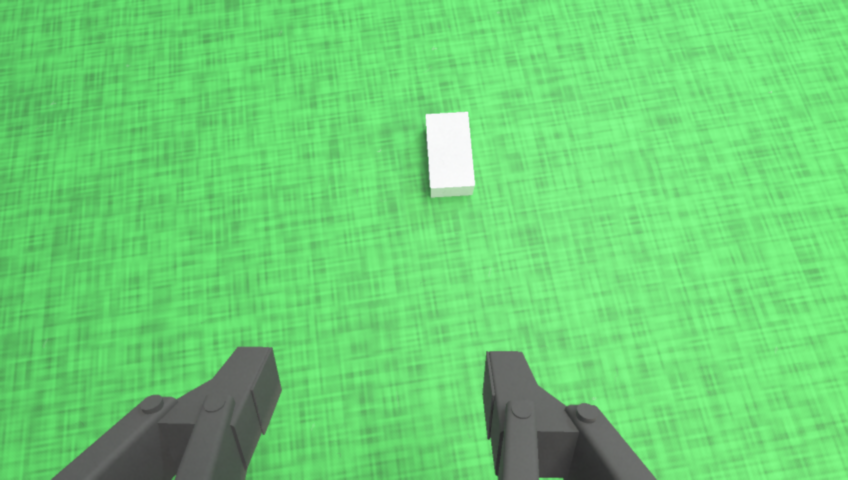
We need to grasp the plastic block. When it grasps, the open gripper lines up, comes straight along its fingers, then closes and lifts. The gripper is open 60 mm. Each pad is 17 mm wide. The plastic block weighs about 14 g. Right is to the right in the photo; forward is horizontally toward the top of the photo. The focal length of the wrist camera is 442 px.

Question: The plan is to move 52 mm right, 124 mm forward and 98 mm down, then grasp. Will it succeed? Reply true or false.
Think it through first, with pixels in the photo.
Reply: Open fingertips: [442, 144] and [546, 145]
Their height above the table: 8 mm
Way in: a finger hits the plastic block at [429, 168].
Answer: false

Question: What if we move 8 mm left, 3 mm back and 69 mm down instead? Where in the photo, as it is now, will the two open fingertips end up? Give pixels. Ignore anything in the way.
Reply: [312, 375] and [448, 377]

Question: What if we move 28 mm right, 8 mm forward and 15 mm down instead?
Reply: [379, 342] and [562, 345]
